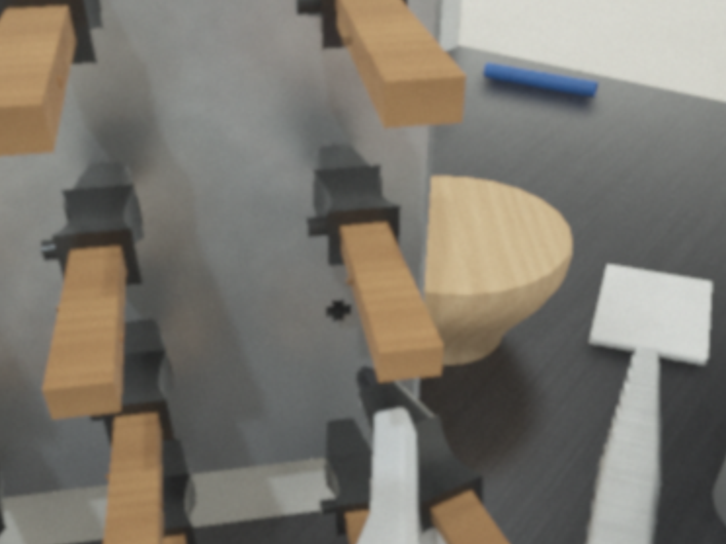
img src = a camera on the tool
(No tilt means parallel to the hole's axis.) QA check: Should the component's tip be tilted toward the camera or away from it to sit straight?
The tip should be tilted 8° away from the camera.

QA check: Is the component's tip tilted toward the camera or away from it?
The tip is tilted 8° toward the camera.

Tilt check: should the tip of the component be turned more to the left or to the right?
right

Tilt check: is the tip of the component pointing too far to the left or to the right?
left

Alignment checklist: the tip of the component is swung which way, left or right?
left

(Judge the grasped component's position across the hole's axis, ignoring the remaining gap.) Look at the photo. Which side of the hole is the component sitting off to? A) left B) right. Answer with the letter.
B

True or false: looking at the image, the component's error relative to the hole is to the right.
True

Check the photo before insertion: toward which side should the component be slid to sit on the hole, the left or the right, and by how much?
The left, 1.1 mm
